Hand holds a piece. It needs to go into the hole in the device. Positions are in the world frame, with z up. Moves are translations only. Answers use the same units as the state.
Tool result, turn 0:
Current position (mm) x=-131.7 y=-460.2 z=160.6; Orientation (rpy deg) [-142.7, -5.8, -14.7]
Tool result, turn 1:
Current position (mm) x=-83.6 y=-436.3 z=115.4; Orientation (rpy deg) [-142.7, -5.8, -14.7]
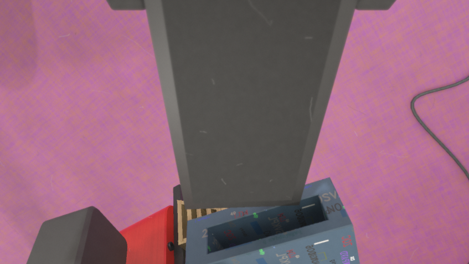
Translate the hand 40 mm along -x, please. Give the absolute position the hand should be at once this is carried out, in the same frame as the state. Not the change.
x=-123.6 y=-436.3 z=115.4
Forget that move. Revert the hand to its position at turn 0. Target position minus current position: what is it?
x=-48.1 y=-23.9 z=45.2
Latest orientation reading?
[-142.7, -5.8, -14.7]
